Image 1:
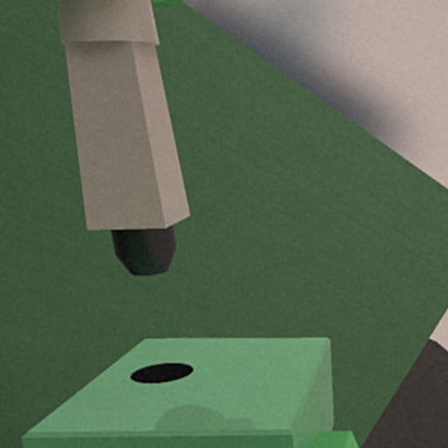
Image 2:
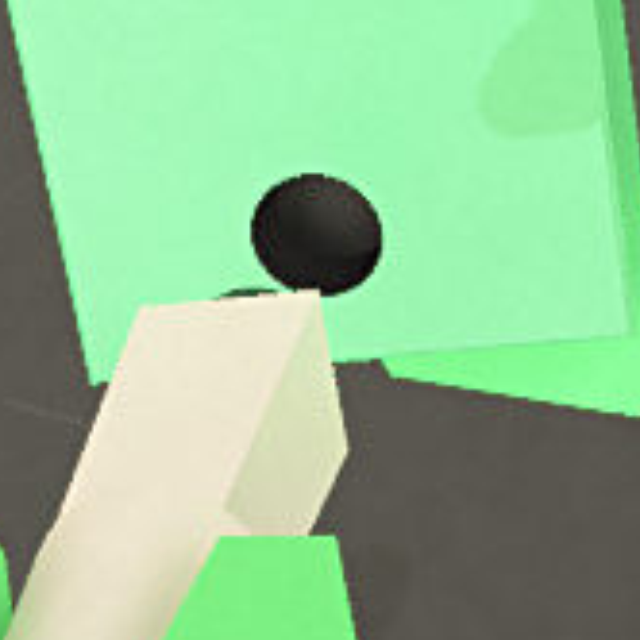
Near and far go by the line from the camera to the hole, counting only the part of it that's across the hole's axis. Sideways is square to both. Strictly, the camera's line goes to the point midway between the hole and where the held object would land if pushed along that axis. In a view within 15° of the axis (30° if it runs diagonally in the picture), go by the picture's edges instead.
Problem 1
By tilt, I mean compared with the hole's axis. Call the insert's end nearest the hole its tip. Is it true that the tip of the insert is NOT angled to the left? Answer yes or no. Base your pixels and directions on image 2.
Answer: no
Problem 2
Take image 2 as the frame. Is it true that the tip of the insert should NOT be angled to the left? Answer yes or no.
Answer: yes
